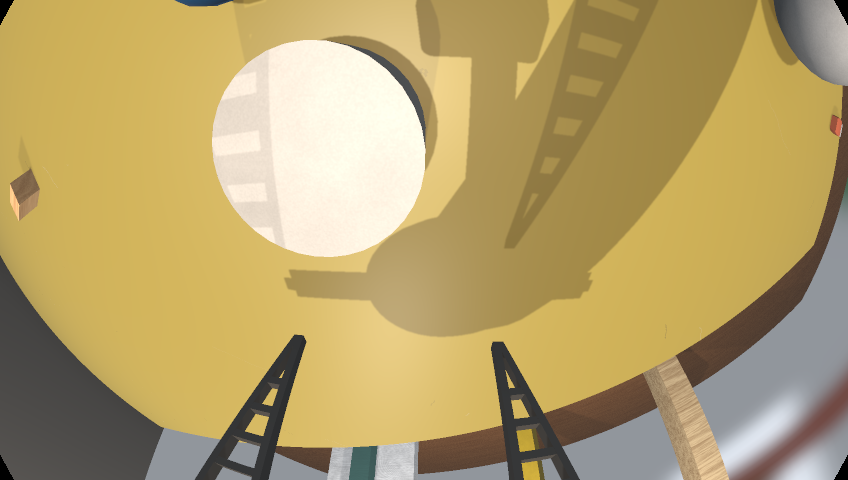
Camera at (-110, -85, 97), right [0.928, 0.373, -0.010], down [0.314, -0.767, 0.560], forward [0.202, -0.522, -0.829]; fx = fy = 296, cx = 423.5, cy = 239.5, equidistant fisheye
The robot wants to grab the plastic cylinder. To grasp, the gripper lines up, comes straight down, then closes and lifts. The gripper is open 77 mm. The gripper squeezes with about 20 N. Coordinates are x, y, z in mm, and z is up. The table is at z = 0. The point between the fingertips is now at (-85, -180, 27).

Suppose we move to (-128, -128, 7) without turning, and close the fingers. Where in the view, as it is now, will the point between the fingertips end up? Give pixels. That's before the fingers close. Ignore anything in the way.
(327, 171)

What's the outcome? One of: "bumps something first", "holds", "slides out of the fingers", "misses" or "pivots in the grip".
holds
